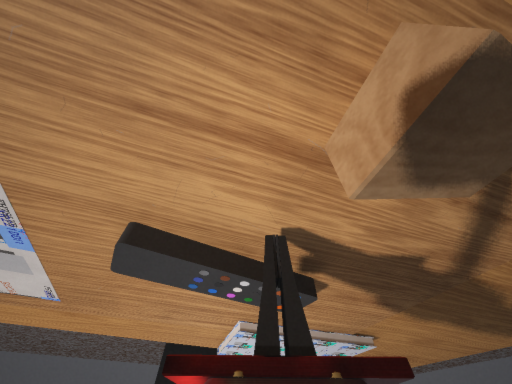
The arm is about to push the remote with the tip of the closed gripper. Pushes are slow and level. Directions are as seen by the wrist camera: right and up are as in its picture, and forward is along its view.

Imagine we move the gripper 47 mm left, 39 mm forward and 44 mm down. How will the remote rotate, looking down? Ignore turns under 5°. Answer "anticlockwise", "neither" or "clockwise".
anticlockwise

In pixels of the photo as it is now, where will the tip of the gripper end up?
[211, 283]

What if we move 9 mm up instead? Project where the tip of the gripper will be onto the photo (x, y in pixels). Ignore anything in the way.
[274, 225]

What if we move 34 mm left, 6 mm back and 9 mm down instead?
[217, 256]

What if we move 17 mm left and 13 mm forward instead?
[247, 235]

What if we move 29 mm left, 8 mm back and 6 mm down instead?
[226, 253]
